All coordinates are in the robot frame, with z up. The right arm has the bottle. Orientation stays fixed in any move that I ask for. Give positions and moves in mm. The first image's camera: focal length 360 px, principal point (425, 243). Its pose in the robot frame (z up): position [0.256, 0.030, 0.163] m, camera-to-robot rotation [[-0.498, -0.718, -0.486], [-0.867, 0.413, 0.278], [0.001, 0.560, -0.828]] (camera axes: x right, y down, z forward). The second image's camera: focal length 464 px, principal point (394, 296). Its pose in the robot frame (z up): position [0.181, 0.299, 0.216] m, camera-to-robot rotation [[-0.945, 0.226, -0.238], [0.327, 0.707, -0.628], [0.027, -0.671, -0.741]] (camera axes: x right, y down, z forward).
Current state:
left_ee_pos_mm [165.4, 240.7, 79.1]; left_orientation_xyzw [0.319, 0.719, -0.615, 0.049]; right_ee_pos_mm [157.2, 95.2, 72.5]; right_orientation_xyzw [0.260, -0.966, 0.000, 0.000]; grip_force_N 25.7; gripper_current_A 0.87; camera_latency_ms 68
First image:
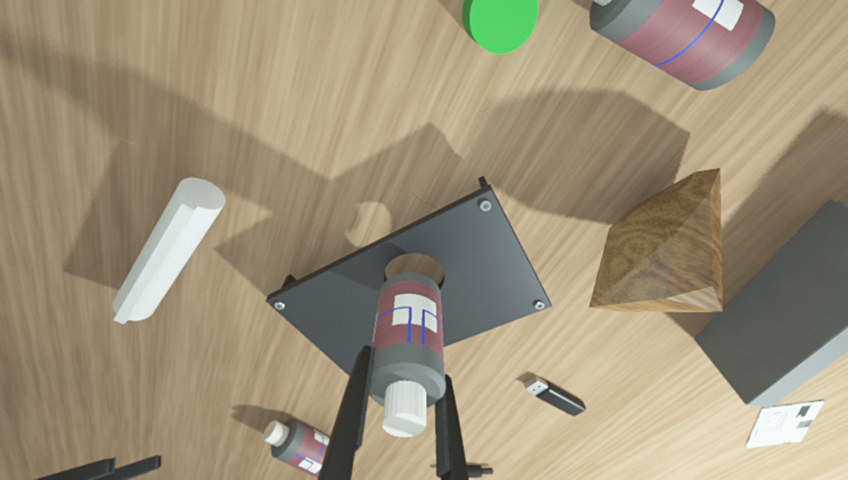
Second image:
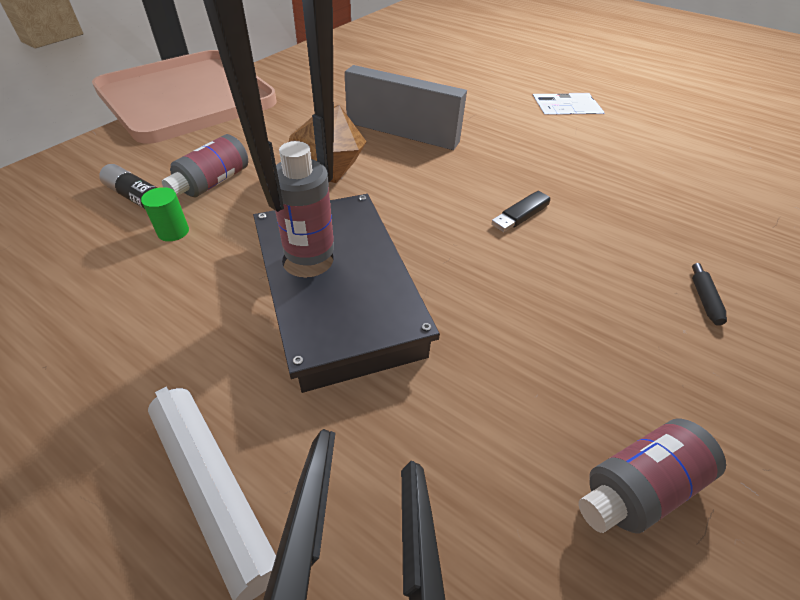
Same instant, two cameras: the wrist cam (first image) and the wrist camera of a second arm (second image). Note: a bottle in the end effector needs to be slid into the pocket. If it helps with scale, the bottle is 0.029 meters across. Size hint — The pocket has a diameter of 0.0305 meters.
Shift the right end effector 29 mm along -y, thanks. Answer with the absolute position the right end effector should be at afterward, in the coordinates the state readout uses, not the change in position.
[157.2, 66.2, 72.5]
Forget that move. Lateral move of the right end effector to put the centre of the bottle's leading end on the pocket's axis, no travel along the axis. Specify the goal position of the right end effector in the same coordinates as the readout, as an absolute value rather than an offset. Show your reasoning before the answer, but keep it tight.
Now at [157.2, 95.2, 72.5]
Move by [1.2, -2.6, 0.0]
x: 157.2 + 1.2 = 158.4
y: 95.2 - 2.6 = 92.6
z: 72.5 + 0.0 = 72.5
Answer: [158.4, 92.6, 72.5]
